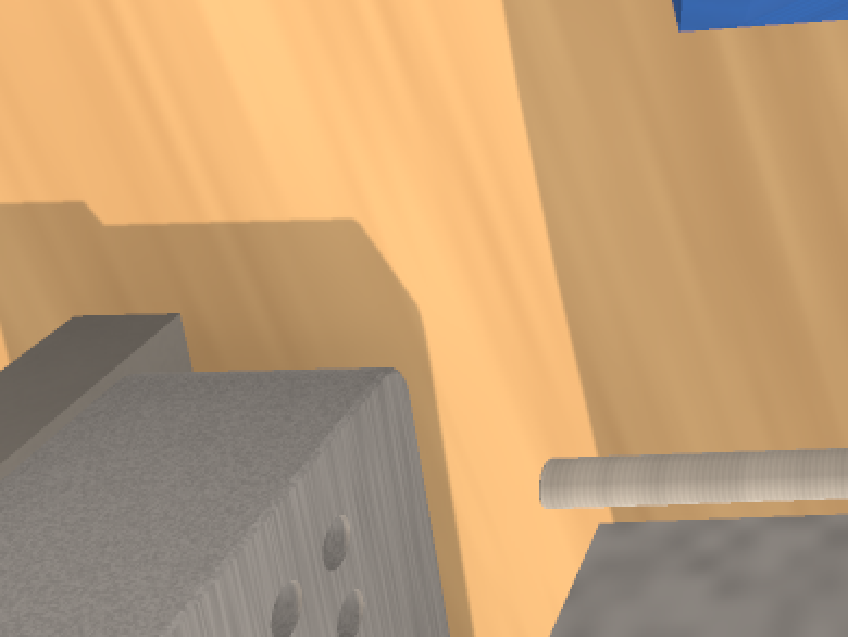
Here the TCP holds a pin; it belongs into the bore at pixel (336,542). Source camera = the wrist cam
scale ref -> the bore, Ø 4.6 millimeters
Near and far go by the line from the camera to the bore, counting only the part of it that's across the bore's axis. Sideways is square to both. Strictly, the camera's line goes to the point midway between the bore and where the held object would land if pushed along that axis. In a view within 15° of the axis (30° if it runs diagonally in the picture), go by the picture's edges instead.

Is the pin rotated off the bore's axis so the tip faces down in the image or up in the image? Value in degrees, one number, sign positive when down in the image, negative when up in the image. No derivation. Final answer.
1
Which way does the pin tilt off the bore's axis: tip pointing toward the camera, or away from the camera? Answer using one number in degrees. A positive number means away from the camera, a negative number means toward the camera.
0
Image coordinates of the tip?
(546, 483)
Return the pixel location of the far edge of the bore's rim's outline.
(349, 541)
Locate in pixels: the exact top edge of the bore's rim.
(341, 515)
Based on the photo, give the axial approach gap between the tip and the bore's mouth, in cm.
1.9
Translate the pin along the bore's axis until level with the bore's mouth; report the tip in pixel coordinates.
(336, 488)
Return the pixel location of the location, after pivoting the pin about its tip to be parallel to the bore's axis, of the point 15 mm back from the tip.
(711, 479)
